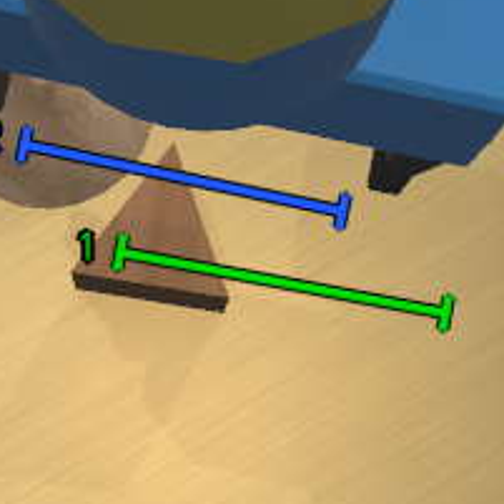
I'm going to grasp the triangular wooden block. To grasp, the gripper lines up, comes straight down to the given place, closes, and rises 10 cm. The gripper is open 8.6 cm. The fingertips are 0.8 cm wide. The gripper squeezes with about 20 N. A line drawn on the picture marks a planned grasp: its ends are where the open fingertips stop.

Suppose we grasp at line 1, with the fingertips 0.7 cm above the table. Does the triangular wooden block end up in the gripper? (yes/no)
no
